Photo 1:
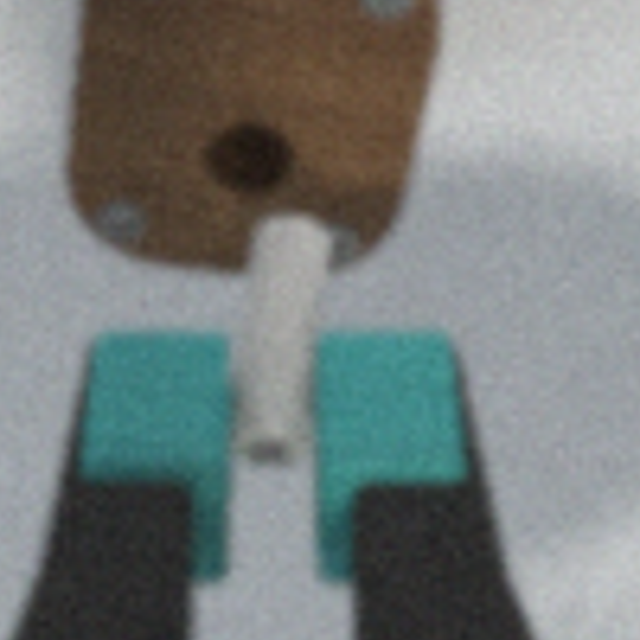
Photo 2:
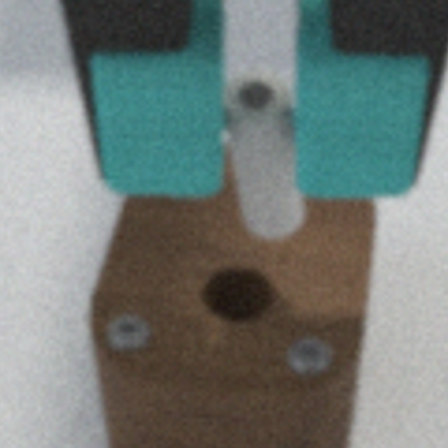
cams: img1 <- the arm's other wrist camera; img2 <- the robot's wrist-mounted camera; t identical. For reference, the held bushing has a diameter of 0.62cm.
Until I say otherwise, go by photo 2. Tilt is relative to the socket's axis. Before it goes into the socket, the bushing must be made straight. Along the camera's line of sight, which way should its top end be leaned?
Away from the camera
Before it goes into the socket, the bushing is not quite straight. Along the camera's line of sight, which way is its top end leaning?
Toward the camera
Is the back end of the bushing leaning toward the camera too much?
Yes
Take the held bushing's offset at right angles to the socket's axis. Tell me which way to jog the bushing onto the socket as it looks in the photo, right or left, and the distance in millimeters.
Left, 3.6 millimeters
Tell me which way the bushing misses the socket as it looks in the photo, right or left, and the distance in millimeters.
Right, 3.6 millimeters
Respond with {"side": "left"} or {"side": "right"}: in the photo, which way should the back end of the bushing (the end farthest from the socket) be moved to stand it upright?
{"side": "right"}
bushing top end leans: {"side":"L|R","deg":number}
{"side":"L","deg":5.6}
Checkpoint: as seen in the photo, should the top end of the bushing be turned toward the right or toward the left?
right
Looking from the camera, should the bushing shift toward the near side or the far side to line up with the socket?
Near side
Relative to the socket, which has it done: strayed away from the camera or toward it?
away
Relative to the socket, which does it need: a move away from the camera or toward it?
toward
